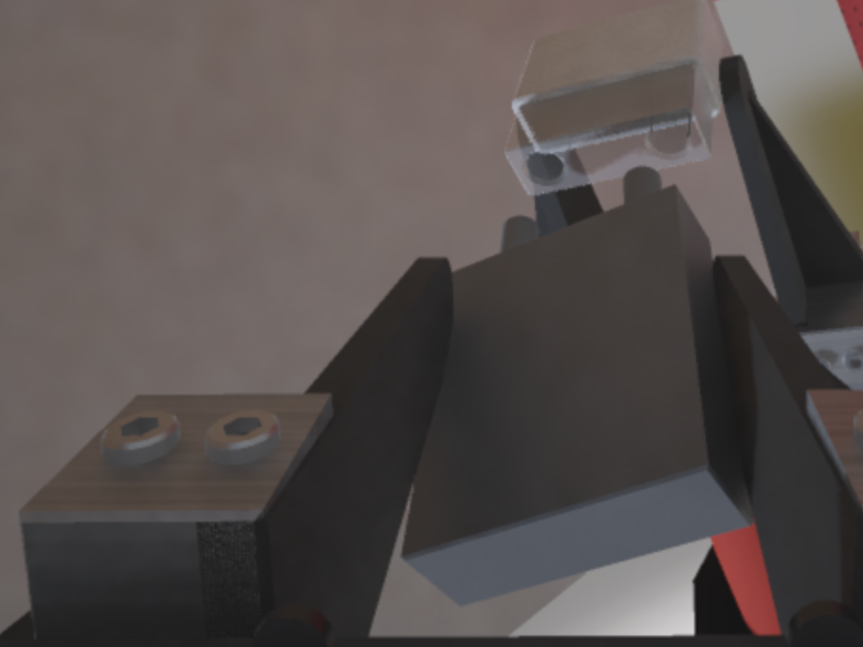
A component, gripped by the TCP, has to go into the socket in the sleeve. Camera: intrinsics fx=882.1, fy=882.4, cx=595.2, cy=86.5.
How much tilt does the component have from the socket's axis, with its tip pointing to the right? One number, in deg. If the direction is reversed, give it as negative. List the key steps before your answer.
Tip at (580, 203)
50 mm back along its center line: (575, 457)
If it were straight, that would be at (524, 465)
The difference has a component of 48.1 px to the right
At about 7.58 px/mm, that's 48.1 / 7.58 = 6.3 mm
Its rear end leans asin(6.3 / 50) = 7° that way, so its tip points to the left
Answer: -7
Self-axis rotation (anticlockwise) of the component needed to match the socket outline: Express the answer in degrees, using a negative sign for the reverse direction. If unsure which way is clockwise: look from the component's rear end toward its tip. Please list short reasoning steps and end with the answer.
Across its tip, its midline runs from (505, 233) to (658, 172)
Matched to the socket, that would run from (501, 227) to (662, 178)
So it's rolled about 6° anticlockwise
Answer: -6
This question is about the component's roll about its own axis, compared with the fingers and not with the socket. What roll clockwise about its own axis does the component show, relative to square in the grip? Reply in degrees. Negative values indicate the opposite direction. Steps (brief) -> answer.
Across its tip, its midline runs from (505, 233) to (658, 172)
Square in the fingers, that would run from (493, 204) to (666, 202)
So it's rolled about 27° anticlockwise
Answer: -27
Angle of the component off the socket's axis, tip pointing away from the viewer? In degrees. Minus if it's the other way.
4
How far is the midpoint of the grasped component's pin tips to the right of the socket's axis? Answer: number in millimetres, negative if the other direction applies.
-2.7
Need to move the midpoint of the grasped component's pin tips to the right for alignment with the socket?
yes
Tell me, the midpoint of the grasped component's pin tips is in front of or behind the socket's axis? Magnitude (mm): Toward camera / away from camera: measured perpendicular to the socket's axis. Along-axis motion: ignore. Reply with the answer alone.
5.6 mm behind
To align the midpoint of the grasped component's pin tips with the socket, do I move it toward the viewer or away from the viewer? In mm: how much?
5.6 mm toward
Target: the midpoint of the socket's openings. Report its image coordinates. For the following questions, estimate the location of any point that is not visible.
(605, 155)
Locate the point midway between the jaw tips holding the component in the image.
(582, 292)
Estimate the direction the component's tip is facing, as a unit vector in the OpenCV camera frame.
[0.00, -0.56, 0.83]
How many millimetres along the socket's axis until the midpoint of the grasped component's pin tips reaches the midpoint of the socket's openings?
7.7 mm
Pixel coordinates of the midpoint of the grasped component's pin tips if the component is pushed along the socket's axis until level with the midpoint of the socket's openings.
(586, 174)
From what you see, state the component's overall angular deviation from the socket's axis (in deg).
8
